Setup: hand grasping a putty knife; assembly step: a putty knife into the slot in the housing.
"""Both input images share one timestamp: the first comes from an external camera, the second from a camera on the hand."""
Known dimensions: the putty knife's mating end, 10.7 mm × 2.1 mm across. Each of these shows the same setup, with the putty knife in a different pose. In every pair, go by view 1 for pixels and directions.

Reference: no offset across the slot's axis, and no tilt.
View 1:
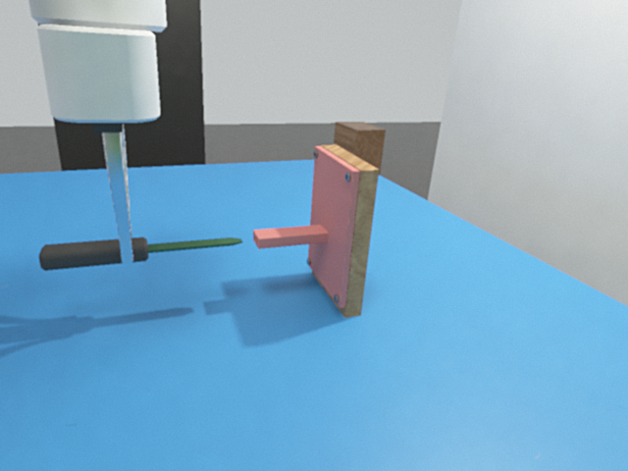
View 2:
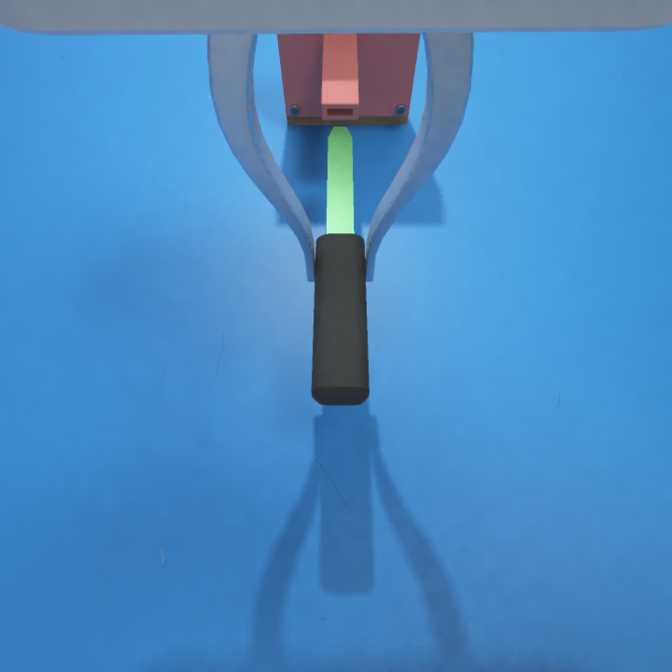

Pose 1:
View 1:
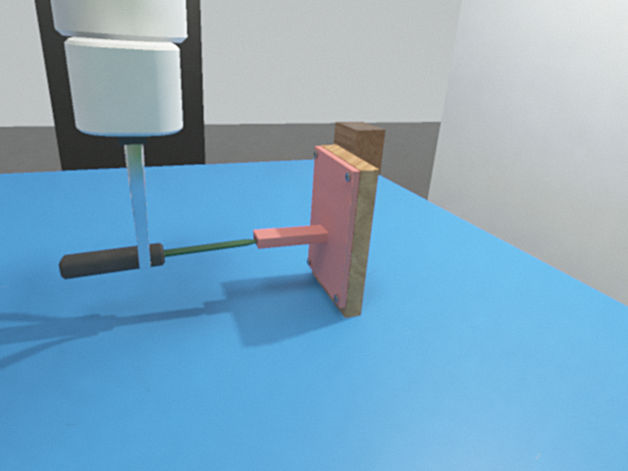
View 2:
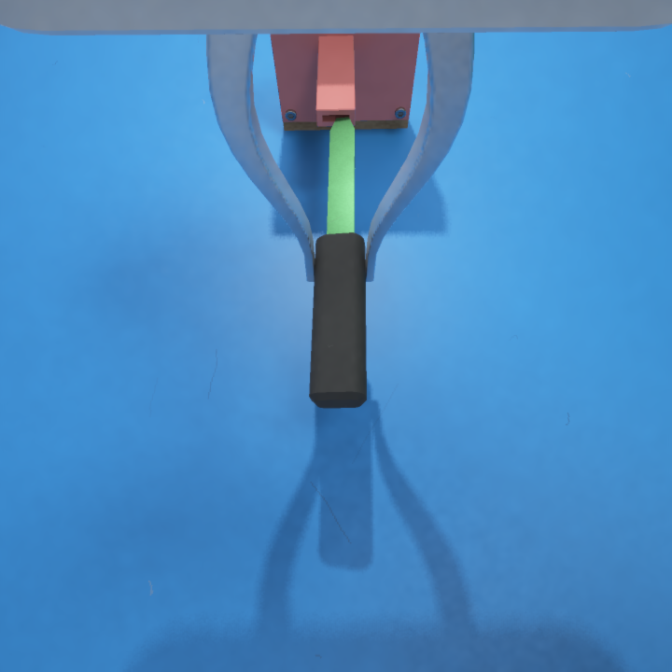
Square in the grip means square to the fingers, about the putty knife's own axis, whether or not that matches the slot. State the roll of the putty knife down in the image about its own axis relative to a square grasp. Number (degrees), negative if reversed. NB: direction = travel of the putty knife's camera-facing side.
-7.1
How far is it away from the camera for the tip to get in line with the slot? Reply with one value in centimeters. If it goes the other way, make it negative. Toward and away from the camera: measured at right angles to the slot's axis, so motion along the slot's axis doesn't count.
+0.28
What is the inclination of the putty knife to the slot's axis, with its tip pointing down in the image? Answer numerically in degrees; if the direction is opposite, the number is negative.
-2.7
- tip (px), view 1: [256, 241]
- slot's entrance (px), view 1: [255, 239]
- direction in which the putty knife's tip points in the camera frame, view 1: [0.94, -0.13, 0.30]

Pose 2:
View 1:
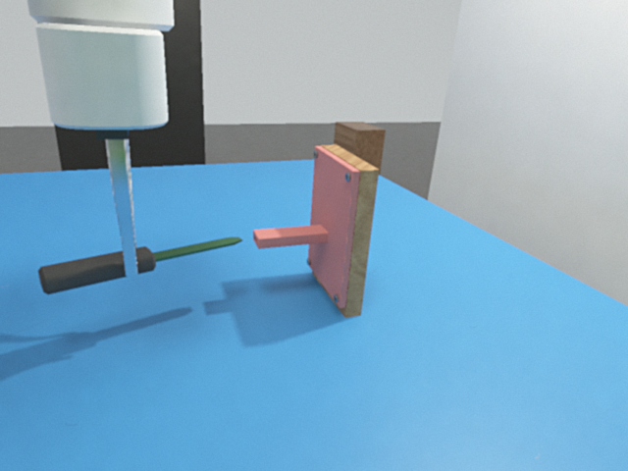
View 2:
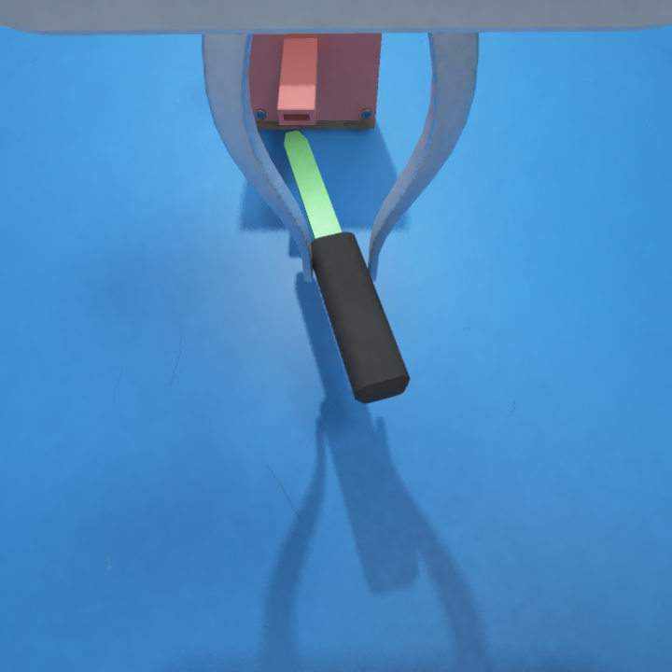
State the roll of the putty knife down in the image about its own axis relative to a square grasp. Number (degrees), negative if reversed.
0.0
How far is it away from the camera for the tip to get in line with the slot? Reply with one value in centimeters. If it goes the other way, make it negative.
-0.13
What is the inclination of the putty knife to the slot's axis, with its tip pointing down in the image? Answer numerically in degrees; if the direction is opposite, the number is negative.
-6.5
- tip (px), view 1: [240, 239]
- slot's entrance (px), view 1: [255, 239]
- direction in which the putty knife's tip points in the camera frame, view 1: [0.81, -0.18, 0.56]

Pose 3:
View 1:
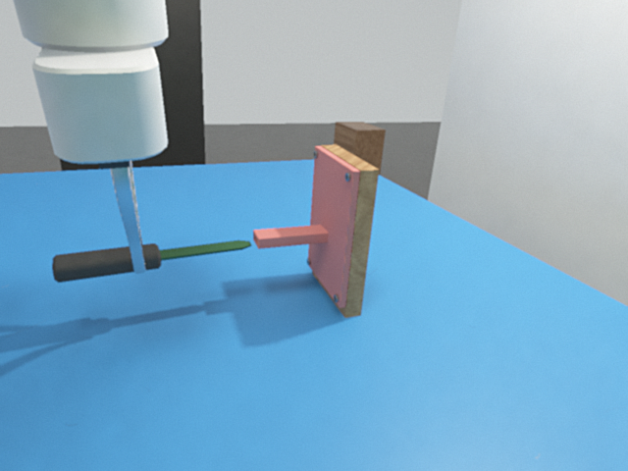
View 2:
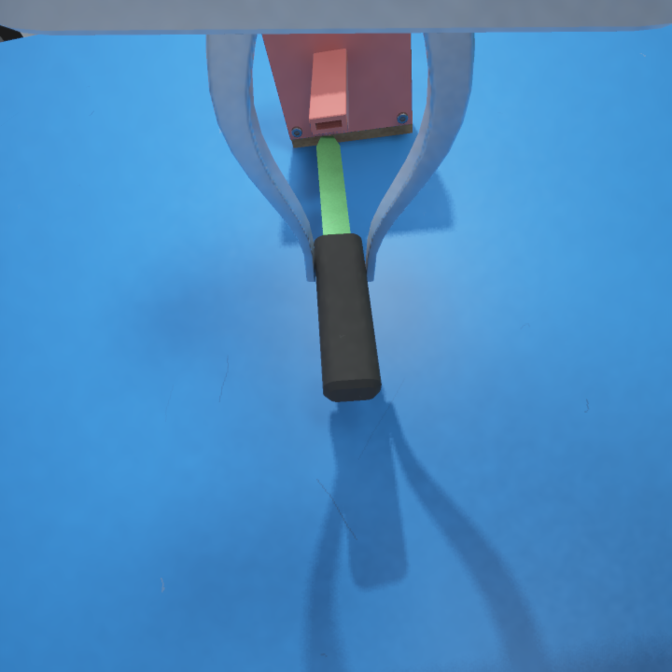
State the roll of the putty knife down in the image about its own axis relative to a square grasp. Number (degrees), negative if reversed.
0.0
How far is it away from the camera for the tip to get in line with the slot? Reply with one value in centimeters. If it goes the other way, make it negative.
-0.28
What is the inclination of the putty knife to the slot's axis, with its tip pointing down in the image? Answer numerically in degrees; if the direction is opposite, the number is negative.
-2.2
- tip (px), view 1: [250, 243]
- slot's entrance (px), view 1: [255, 239]
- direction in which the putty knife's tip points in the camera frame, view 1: [0.90, -0.12, 0.41]

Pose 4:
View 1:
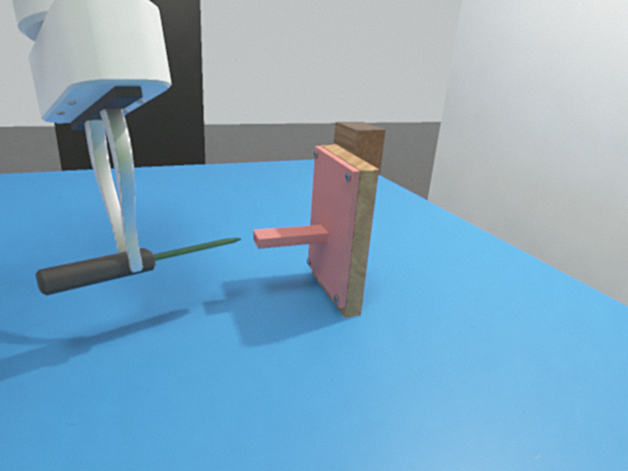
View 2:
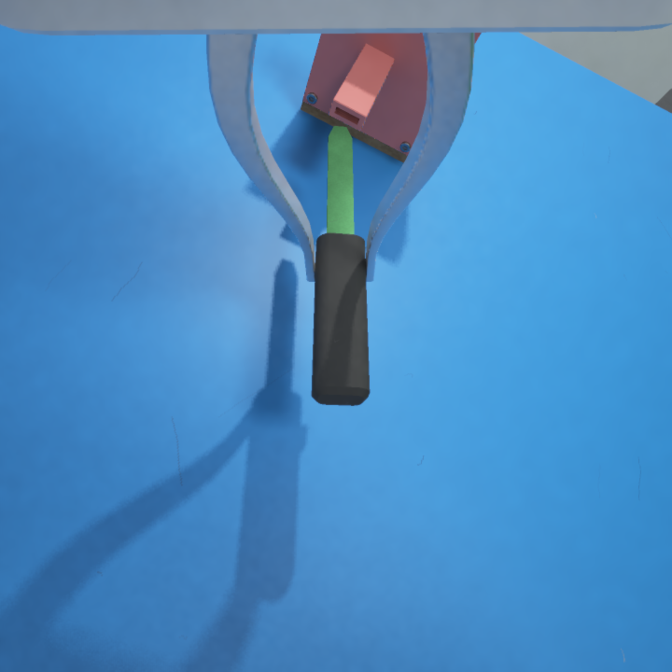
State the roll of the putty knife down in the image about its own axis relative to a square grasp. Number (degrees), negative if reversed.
+6.2
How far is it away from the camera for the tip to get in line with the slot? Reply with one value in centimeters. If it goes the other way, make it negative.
+0.06
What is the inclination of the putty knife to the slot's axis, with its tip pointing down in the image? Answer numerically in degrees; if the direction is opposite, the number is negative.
-7.0
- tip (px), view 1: [239, 238]
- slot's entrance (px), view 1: [255, 239]
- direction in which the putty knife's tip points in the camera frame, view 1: [0.78, -0.19, 0.60]

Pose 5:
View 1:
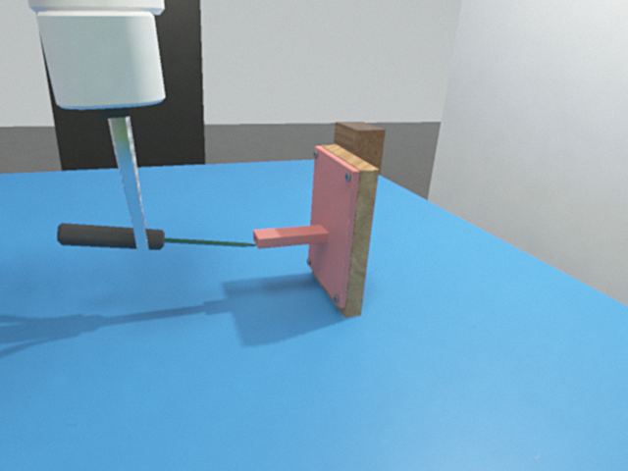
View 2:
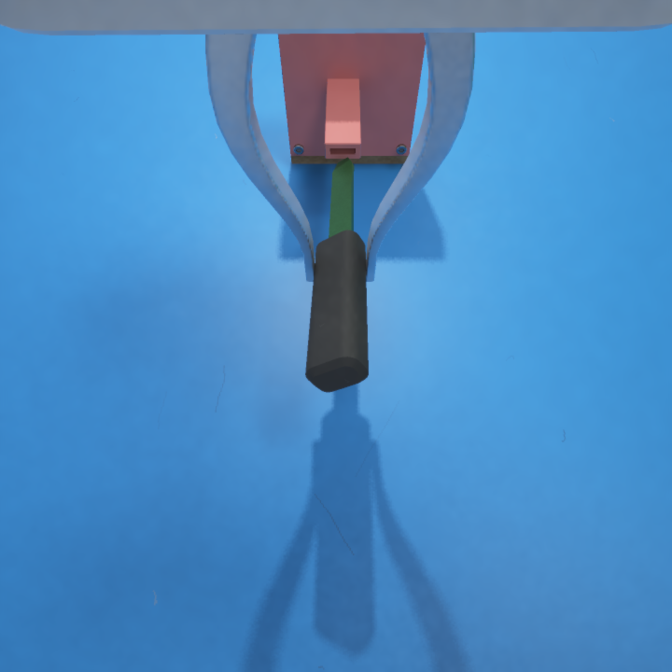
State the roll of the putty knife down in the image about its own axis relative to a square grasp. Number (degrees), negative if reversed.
-31.1
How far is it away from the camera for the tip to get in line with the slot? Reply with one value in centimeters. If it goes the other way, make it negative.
-0.18
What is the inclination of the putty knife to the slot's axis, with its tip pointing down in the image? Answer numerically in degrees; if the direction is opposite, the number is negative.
+8.3
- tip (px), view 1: [255, 245]
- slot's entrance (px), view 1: [255, 239]
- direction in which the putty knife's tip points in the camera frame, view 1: [0.92, 0.06, 0.39]
